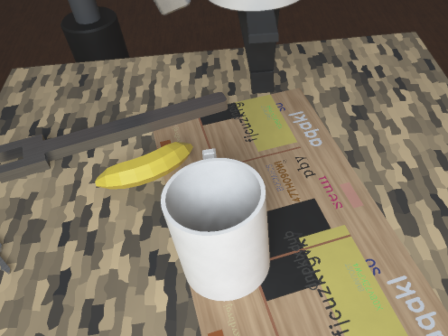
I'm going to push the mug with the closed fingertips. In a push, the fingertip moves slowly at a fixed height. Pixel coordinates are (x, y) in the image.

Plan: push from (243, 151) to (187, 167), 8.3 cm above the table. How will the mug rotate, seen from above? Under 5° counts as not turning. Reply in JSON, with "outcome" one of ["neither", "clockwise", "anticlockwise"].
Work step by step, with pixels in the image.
In the image, it goes mostly left.
The center of mass is at (221, 230). Projected to the push's height, it's at (215, 200).
The push's line passes above the center of mass.
Pushing left, above the center of mass, turns it counterclockwise.
Answer: {"outcome": "anticlockwise"}
